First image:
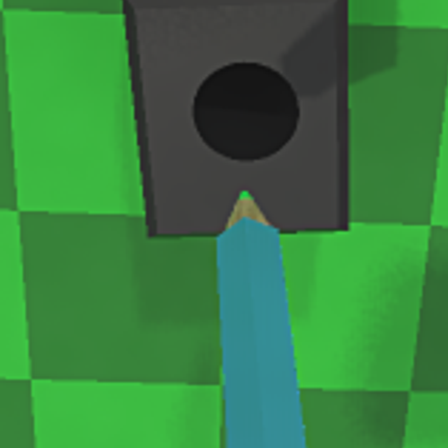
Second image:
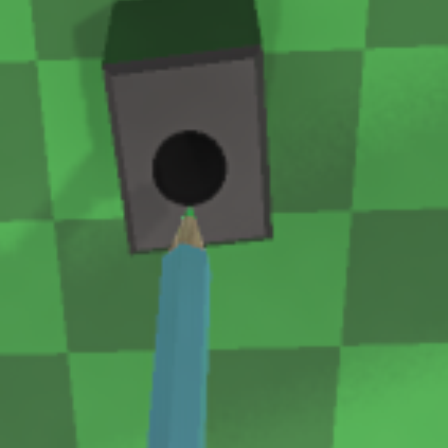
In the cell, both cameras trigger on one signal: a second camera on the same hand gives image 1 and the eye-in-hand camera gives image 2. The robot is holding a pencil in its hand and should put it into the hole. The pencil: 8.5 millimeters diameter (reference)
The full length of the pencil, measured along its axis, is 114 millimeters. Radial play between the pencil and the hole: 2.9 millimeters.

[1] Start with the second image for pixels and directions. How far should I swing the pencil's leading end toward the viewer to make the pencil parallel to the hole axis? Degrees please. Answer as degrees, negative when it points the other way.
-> -8
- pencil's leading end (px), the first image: (244, 194)
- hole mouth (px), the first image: (246, 112)
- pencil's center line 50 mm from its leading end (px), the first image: (261, 385)
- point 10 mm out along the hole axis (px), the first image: (245, 150)
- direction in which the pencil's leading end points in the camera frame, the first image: [-0.06, -0.60, 0.80]
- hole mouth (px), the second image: (189, 169)
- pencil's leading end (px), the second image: (190, 209)
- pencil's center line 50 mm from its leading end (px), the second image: (179, 393)
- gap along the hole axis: 20 mm
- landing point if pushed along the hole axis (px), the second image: (189, 166)
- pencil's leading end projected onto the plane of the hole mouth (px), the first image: (245, 115)
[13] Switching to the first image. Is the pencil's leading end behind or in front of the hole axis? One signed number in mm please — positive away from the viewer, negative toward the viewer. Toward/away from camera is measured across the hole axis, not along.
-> 0
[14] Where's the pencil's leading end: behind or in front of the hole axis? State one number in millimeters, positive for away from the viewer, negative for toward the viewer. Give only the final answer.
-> 0
